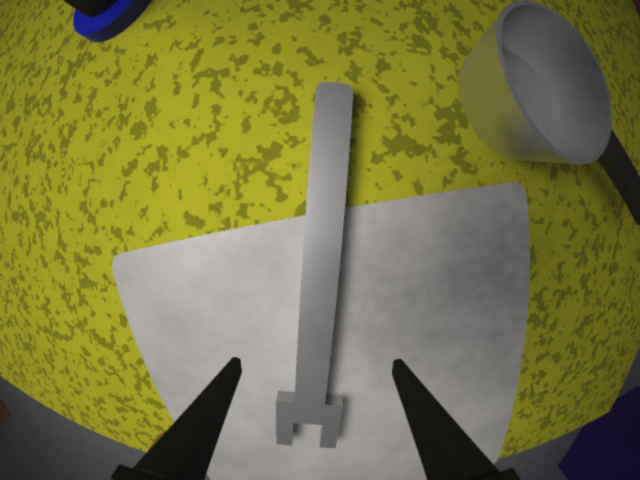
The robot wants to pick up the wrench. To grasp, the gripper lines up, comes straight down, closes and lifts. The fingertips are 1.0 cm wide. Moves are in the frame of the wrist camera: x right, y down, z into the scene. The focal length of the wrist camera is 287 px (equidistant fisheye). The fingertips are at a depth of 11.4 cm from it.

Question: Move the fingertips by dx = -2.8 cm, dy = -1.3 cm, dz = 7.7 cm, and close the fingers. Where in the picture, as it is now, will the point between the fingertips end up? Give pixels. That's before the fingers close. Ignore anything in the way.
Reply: (276, 301)

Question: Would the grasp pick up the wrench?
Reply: No.
